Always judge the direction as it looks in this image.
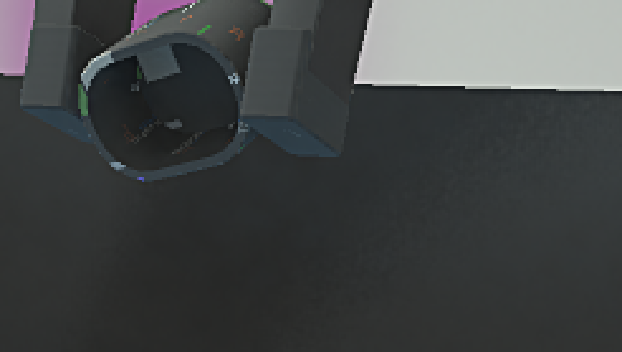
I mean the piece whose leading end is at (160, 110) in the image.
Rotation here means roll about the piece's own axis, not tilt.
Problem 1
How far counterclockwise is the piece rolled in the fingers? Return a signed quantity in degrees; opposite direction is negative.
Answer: 15

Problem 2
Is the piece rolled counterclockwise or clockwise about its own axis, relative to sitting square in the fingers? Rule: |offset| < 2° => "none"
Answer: counterclockwise
